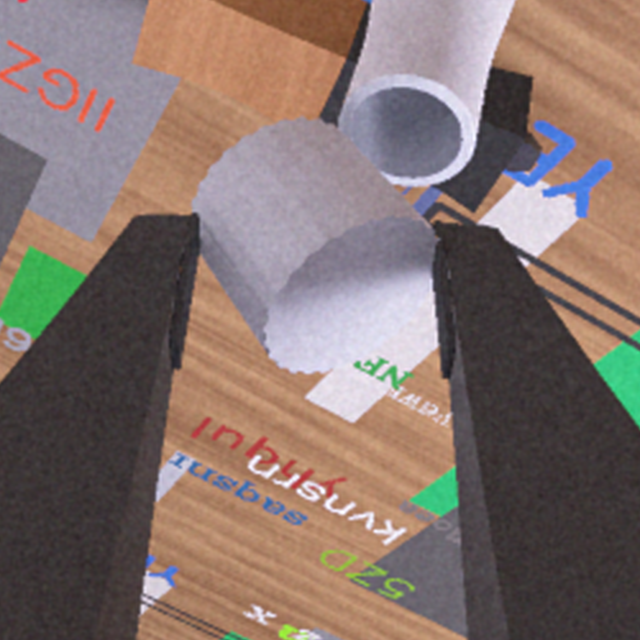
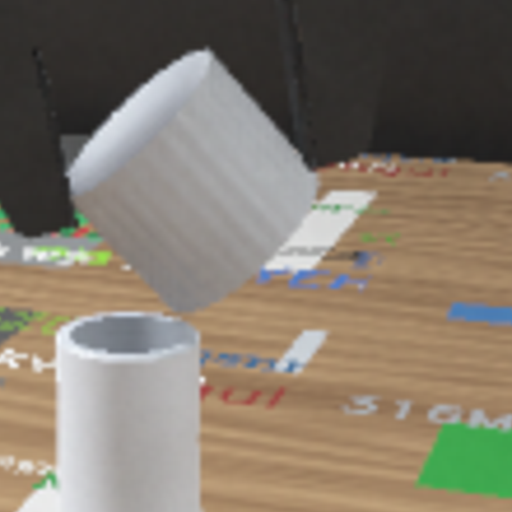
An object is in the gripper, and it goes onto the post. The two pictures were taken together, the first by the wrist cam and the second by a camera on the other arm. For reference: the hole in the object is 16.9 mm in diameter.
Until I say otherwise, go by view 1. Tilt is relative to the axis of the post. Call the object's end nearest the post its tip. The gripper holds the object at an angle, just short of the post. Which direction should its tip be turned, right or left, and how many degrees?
Right, 42 degrees
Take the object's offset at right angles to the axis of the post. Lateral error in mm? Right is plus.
-12 mm
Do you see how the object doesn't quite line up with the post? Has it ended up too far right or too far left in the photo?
It's ended up too far left.
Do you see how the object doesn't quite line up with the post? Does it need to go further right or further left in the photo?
It needs to go further right.
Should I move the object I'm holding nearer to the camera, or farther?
I should move it nearer.
